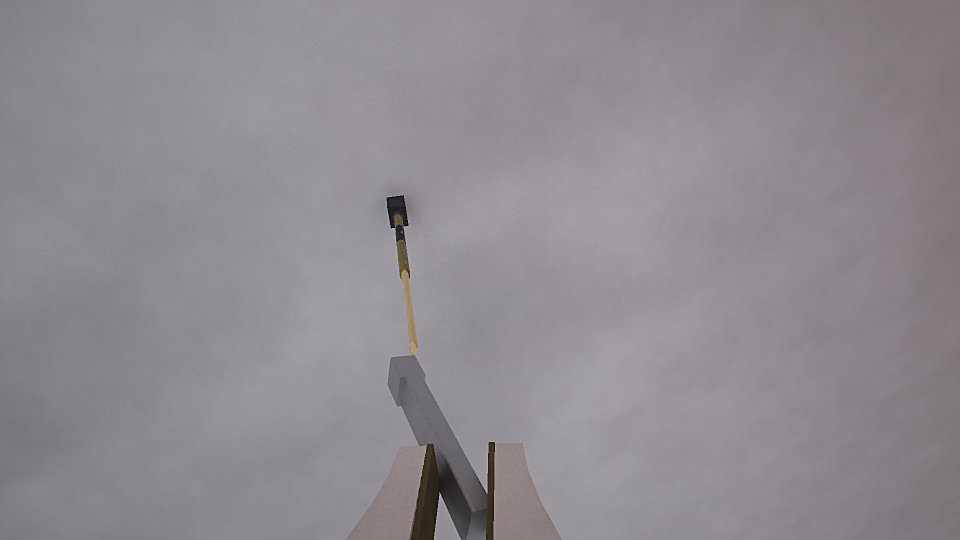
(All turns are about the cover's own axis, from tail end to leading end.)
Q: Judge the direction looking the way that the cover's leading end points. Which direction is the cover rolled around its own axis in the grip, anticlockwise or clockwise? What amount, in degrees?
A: 15° clockwise

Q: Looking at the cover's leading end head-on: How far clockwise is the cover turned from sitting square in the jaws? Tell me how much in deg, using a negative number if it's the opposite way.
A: -15
